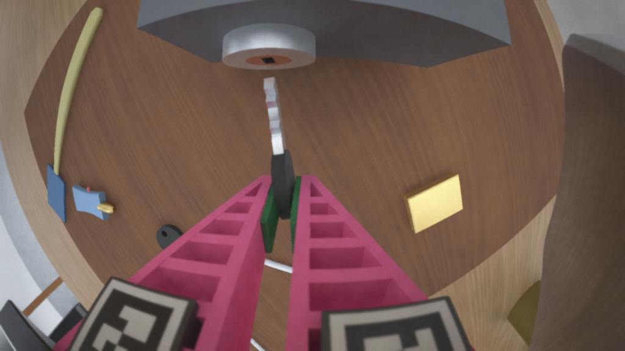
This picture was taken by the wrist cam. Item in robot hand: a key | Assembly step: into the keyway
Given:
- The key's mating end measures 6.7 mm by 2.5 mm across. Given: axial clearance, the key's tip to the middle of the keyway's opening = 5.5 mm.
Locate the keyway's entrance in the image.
[268, 60]
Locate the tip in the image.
[269, 78]
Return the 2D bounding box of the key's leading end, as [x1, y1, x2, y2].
[264, 76, 274, 79]
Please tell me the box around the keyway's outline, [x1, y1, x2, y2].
[260, 57, 276, 63]
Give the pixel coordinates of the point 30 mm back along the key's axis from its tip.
[286, 188]
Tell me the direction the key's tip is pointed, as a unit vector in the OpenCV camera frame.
[-0.13, -0.95, -0.27]
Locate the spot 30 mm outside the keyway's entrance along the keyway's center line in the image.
[270, 167]
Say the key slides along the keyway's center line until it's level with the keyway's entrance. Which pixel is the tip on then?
[269, 58]
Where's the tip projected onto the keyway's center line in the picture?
[268, 79]
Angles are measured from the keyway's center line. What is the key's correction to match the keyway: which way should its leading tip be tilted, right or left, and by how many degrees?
Right, 7.7 degrees
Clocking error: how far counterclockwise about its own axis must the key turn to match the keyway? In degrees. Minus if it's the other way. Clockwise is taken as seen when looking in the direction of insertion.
-1.9
